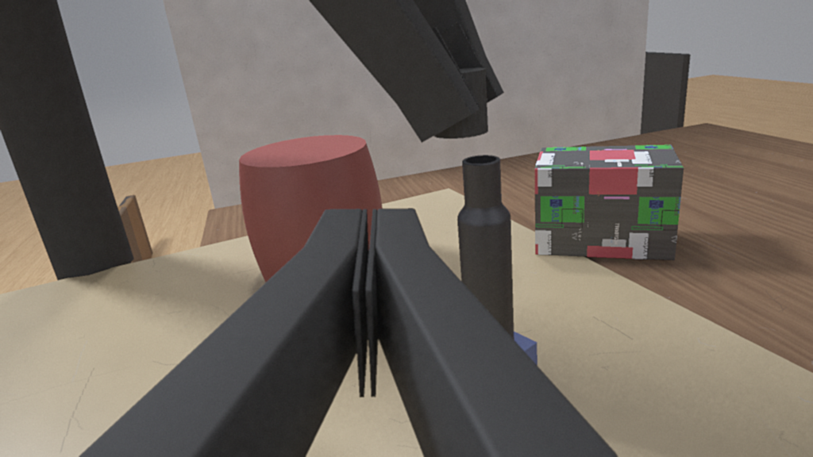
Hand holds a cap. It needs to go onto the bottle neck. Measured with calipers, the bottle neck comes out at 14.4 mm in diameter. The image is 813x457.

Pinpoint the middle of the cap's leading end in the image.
(460, 133)
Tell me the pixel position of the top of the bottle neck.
(481, 159)
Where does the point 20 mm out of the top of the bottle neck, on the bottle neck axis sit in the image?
(478, 105)
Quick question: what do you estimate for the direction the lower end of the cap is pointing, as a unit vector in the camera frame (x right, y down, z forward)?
[0.10, 0.93, 0.34]
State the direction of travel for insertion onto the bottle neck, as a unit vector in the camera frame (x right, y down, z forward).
[0.10, 0.92, 0.37]
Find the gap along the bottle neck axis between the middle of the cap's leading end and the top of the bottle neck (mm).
10 mm
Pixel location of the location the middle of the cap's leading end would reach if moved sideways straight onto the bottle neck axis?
(479, 132)
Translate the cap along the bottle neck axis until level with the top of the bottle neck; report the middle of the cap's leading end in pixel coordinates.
(462, 159)
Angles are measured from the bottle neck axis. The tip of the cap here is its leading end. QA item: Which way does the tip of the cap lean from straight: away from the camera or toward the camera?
The tip leans 2° toward the camera.
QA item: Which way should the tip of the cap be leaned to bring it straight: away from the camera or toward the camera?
The tip should be leaned 2° away from the camera.
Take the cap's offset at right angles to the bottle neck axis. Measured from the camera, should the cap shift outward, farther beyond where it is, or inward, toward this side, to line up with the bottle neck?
Inward
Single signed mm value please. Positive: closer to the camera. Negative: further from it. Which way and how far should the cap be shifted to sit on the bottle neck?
2
